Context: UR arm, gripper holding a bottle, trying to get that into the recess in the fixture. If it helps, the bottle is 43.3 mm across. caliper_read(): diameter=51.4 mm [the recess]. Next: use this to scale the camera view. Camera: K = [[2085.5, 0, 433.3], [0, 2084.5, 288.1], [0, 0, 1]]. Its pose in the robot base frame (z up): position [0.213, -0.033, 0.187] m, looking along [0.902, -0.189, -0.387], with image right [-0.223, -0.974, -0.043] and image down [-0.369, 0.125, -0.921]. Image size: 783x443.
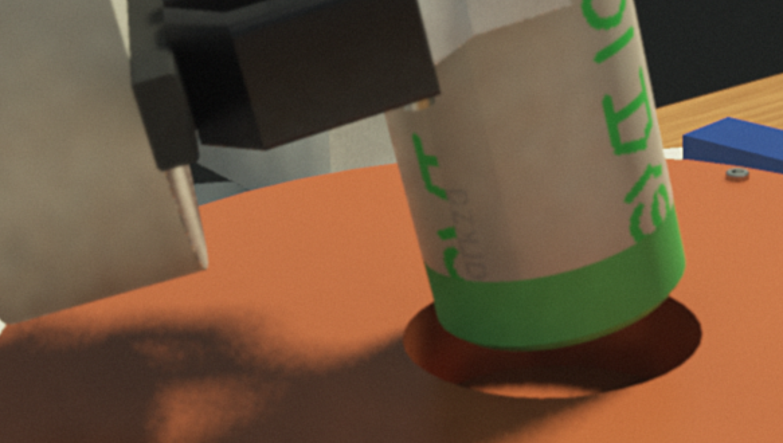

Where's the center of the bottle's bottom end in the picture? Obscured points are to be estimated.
[562, 294]
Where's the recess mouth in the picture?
[551, 332]
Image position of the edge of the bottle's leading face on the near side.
[564, 346]
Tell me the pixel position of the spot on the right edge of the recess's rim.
[702, 329]
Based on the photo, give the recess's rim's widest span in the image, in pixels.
299 px
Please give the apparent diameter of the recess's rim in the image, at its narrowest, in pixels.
122 px
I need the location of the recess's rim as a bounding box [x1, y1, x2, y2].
[403, 275, 702, 397]
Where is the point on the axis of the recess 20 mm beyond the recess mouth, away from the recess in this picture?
[549, 223]
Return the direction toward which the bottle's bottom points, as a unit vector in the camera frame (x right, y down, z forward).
[0.23, 0.88, 0.41]
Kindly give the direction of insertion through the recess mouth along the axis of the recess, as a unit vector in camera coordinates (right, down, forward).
[0.04, 0.92, 0.39]
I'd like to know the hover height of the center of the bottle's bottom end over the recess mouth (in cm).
0.68 cm
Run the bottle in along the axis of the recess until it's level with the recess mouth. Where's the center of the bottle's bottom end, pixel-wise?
[563, 331]
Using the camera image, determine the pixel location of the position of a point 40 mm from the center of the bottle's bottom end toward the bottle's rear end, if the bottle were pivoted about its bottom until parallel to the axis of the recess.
[557, 69]
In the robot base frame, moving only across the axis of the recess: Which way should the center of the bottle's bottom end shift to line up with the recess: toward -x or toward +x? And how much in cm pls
+x, 0.02 cm
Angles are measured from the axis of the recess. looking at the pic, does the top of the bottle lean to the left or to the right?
left
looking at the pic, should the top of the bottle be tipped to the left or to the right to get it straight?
right
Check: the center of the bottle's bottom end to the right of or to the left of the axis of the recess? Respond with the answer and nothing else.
Right
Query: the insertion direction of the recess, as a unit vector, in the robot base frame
[0.00, 0.00, -1.00]
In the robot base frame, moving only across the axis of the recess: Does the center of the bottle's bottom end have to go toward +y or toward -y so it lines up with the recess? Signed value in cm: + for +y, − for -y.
0.20
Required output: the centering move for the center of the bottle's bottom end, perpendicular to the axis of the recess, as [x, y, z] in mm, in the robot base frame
[0.2, 2.0, 0.0]
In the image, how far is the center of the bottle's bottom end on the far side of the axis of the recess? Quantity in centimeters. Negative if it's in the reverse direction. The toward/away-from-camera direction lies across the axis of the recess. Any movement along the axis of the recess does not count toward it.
0.04
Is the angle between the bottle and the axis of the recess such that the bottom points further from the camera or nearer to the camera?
Further
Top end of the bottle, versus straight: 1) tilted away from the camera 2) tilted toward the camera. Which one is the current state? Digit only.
2
